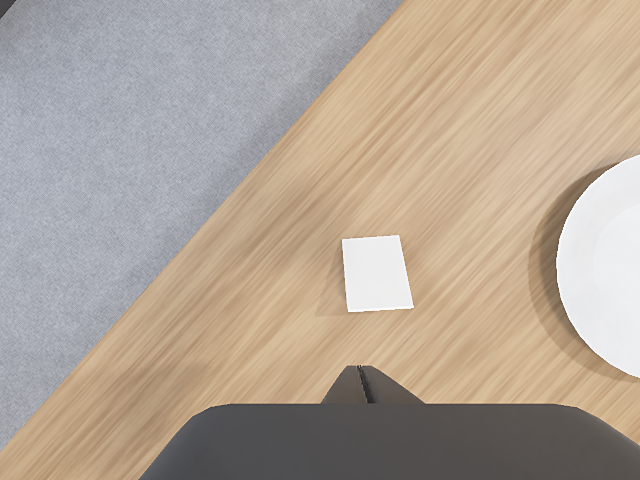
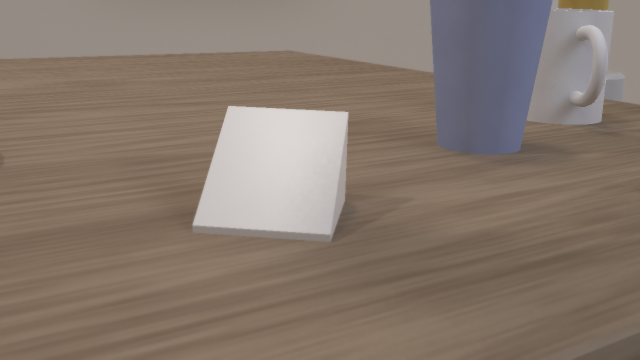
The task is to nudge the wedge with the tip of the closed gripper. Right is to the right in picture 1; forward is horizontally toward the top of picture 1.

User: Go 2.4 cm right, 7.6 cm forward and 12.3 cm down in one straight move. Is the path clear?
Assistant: Yes
